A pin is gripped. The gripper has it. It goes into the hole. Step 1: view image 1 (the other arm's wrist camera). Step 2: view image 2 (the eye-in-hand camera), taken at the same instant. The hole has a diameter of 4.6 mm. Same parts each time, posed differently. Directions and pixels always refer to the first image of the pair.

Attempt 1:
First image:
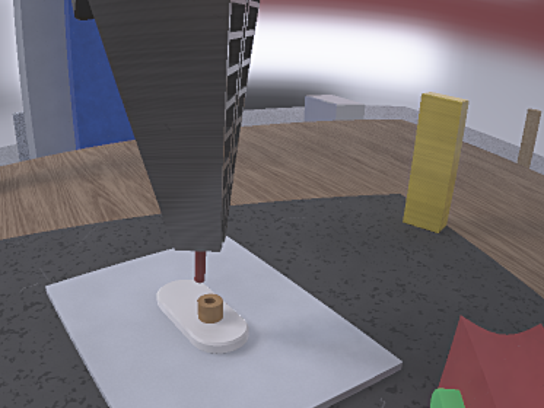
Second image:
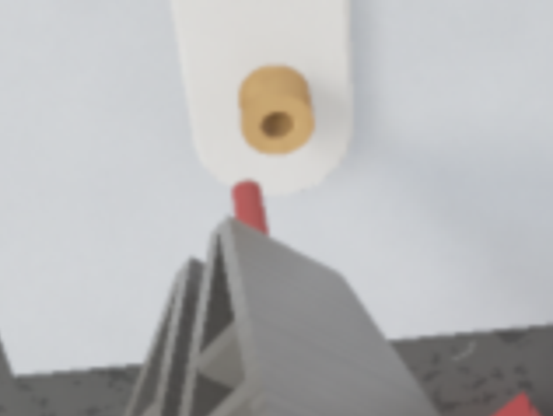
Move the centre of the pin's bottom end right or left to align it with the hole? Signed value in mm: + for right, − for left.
4

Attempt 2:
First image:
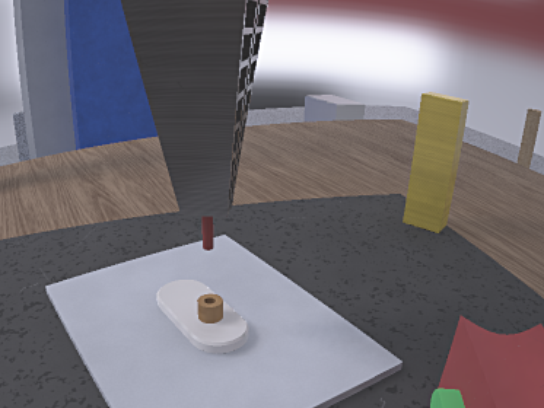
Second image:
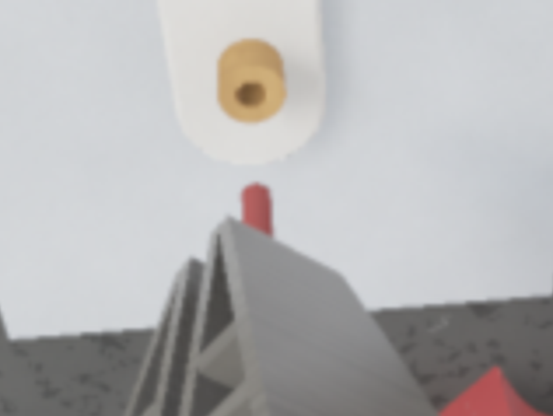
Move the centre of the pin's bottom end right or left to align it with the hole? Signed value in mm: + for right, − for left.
0

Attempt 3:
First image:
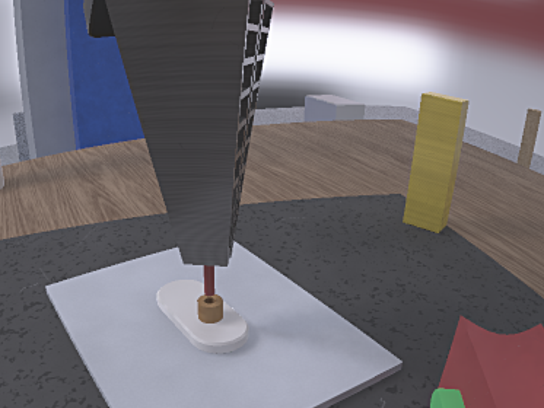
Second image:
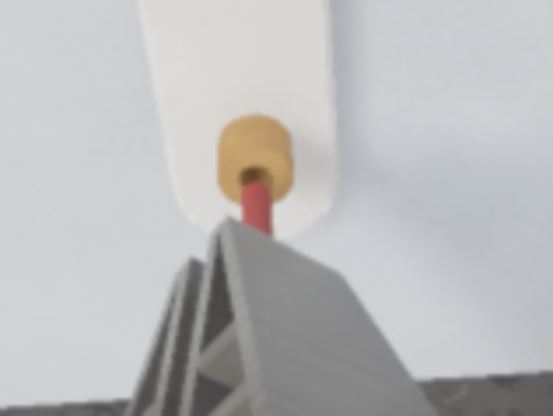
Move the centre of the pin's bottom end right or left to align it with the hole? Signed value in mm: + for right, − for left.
0
